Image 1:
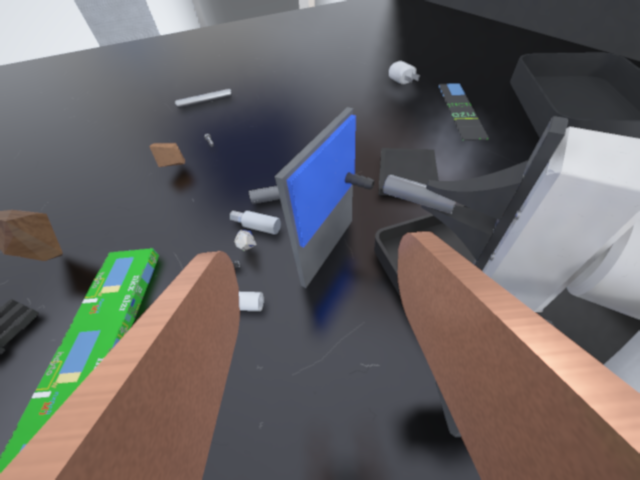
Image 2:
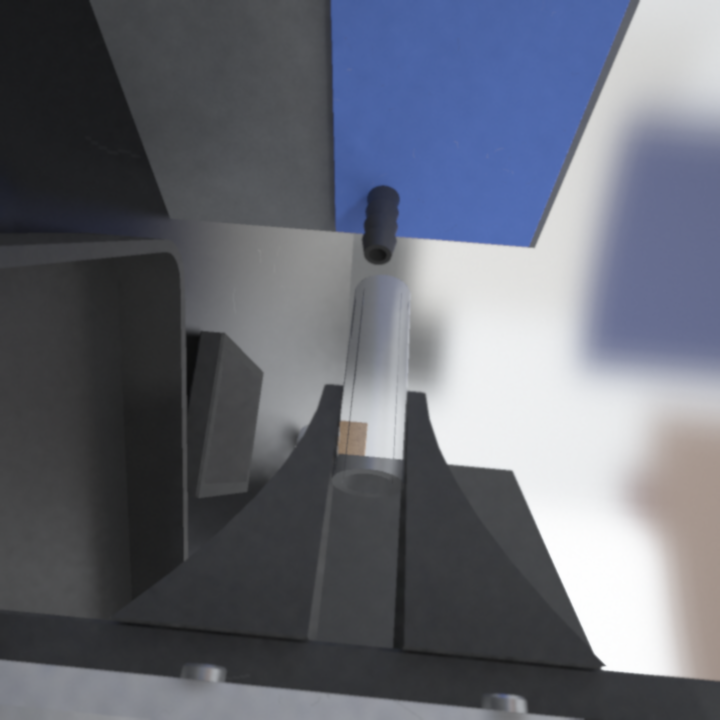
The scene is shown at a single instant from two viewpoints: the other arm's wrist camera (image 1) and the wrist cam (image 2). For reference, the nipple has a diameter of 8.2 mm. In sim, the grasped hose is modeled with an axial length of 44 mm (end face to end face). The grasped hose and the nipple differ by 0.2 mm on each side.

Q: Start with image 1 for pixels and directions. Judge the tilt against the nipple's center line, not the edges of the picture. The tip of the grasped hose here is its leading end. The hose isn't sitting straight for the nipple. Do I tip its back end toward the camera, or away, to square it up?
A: Away

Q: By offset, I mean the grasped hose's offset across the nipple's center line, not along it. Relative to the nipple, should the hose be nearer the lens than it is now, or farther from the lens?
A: Nearer

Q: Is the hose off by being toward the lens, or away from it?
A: Away from the lens, 1.1 mm.

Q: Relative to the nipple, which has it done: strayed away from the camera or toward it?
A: away

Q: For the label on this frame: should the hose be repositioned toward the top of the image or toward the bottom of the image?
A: Bottom

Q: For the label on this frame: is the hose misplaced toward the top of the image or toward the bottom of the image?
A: Top

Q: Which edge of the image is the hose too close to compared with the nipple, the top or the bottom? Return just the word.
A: top
